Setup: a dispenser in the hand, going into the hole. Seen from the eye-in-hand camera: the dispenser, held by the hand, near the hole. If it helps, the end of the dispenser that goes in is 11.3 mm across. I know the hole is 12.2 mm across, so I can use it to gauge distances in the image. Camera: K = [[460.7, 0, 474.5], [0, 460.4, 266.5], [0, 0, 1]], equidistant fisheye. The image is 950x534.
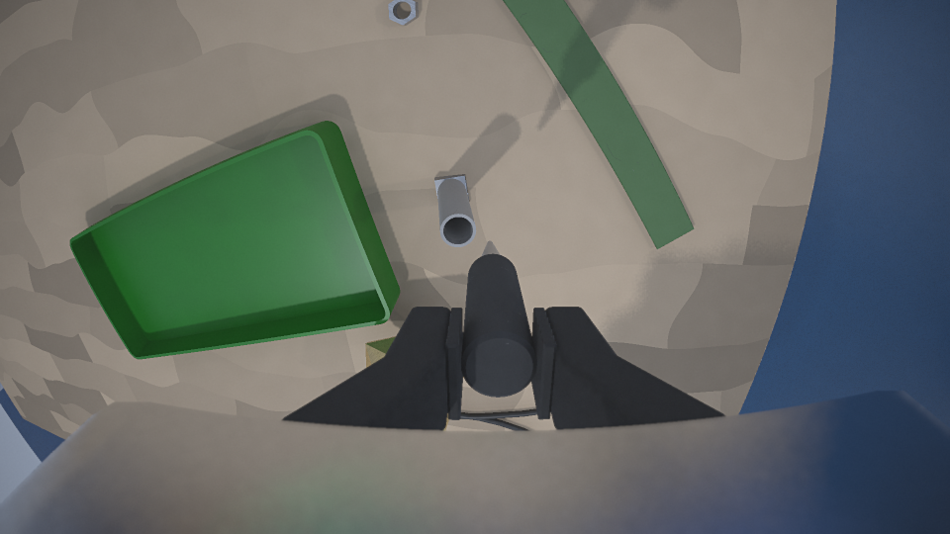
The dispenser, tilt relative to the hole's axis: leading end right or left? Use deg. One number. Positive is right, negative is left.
4
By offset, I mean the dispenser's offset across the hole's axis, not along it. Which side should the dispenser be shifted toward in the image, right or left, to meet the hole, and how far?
Left, 11.2 mm
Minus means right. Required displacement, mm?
11.2 mm
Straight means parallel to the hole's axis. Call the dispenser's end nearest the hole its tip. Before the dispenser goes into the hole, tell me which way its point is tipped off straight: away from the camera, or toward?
Away
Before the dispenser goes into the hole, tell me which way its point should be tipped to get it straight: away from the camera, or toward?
Toward
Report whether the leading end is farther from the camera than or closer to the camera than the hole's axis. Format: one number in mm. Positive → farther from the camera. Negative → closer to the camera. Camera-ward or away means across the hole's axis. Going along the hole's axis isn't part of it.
5.0
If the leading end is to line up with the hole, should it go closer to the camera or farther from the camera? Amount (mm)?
5.0 mm closer
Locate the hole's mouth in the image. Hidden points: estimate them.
(458, 230)
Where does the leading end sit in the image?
(489, 243)
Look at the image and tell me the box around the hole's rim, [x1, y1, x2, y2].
[443, 216, 473, 244]
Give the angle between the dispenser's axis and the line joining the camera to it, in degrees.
14
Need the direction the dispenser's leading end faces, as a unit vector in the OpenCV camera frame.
[0.01, -0.30, 0.95]
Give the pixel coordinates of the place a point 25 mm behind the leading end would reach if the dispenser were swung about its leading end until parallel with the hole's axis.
(498, 272)
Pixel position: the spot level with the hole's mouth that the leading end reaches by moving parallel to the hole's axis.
(487, 235)
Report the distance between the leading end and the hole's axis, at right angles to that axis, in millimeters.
12.2
